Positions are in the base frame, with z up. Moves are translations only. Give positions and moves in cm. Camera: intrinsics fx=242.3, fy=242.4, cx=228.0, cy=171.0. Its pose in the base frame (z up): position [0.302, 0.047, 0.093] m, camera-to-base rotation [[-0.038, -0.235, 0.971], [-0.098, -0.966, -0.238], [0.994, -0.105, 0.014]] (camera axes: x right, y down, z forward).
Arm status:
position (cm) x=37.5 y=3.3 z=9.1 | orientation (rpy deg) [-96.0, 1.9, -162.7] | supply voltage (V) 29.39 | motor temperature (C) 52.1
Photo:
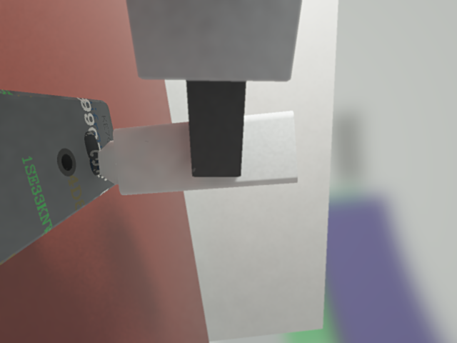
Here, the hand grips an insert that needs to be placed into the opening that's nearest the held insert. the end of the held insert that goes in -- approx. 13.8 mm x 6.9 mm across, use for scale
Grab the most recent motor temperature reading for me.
52.1 C

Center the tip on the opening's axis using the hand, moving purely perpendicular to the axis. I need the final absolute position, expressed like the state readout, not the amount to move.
x=37.6 y=3.6 z=9.1
